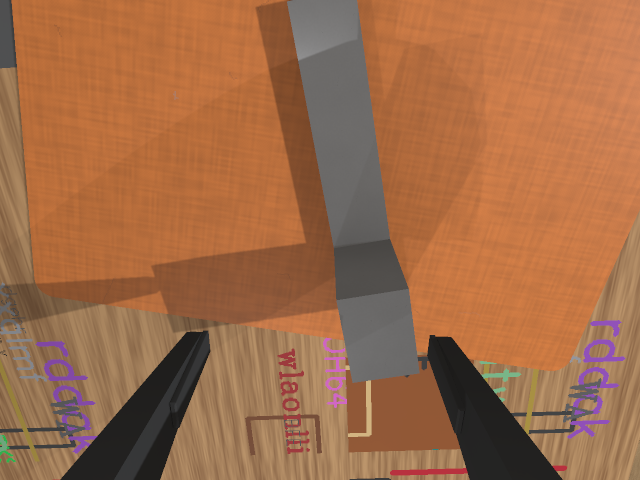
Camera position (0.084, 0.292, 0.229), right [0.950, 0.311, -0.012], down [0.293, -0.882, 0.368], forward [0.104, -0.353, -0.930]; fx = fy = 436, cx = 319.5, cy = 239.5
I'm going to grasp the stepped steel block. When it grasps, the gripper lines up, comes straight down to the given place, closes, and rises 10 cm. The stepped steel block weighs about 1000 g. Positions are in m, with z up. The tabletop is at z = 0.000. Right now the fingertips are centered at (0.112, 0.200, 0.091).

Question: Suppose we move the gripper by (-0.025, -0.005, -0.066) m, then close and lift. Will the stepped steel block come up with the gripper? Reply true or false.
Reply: false
